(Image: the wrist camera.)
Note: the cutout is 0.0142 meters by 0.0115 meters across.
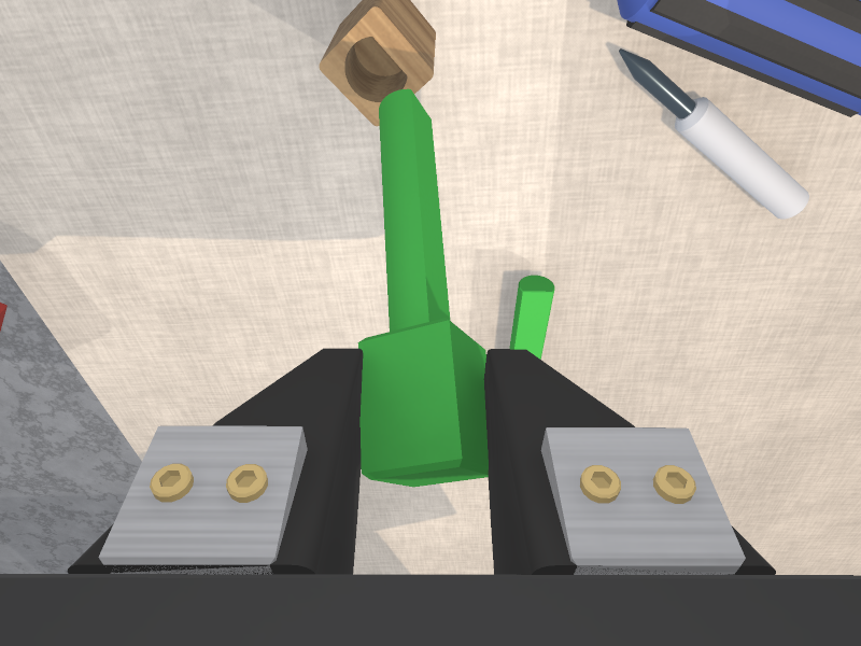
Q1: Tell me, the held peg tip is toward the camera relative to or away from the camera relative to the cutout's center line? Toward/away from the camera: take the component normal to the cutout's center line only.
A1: Away
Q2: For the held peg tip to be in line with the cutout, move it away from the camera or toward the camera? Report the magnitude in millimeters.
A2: Toward, 3.6 mm
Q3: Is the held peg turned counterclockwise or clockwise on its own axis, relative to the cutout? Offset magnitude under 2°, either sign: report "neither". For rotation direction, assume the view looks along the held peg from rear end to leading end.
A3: Clockwise
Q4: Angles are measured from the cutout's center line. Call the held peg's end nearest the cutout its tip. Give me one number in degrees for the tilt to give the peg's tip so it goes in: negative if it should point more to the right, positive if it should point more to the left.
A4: -12°
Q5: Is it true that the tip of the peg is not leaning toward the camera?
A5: No
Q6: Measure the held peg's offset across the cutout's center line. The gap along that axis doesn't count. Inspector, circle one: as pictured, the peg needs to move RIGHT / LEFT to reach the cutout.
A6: Left
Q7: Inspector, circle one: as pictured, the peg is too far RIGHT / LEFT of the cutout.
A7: Right
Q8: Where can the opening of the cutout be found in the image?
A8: (376, 70)
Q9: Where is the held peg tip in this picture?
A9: (407, 109)
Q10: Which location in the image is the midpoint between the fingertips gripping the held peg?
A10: (424, 368)
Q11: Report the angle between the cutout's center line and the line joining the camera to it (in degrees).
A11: 19°
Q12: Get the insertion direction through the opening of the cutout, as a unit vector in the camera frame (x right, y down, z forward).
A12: [0.03, -0.67, 0.74]
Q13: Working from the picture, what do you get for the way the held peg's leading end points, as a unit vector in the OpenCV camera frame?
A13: [-0.07, -0.92, 0.39]
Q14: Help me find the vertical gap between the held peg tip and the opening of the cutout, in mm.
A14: 8.0 mm
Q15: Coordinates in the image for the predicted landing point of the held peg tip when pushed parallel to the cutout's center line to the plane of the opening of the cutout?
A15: (408, 95)
